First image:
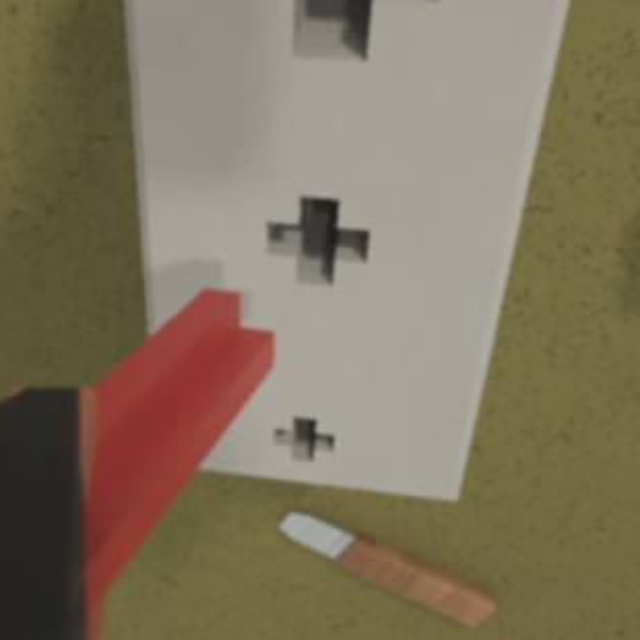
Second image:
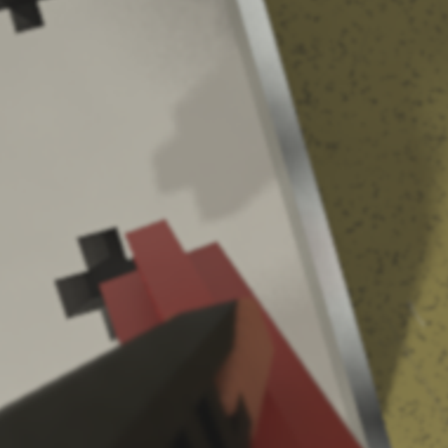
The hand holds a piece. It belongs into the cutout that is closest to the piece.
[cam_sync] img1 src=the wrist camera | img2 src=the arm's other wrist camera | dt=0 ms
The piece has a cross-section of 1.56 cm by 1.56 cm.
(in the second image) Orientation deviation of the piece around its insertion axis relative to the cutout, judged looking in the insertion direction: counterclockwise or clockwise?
counterclockwise
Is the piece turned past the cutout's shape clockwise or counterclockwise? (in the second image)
counterclockwise
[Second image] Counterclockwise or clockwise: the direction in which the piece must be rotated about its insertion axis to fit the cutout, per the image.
clockwise
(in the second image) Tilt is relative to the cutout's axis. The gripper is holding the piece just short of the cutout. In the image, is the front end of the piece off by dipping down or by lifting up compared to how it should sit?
up
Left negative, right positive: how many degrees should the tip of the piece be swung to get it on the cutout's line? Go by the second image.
13.2°
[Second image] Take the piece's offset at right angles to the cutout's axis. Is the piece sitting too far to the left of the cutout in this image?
No
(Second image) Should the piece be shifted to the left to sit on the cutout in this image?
Yes
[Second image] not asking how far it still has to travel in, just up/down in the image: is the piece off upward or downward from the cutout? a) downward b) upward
b
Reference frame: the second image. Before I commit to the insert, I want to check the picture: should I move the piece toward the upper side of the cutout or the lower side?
Move it toward the lower side in the picture.
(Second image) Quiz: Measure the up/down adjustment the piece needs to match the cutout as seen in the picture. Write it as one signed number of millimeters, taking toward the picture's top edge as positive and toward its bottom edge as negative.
-3 mm
